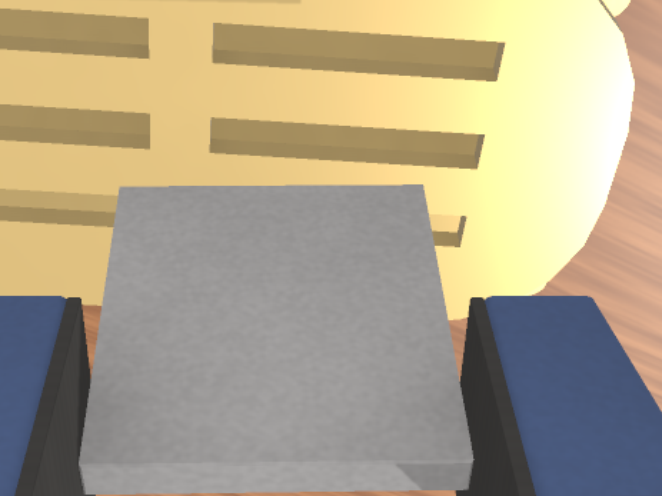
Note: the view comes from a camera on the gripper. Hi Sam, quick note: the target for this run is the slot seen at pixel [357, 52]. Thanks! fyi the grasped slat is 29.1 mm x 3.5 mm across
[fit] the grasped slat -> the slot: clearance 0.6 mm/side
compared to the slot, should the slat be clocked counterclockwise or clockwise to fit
clockwise

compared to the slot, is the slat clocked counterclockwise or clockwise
counterclockwise

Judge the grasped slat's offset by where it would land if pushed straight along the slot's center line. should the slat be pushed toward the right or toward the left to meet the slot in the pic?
toward the right

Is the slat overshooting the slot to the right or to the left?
left

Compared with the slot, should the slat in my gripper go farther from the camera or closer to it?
It should go closer to the camera.

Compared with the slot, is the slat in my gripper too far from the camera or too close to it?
It's too far from the camera.
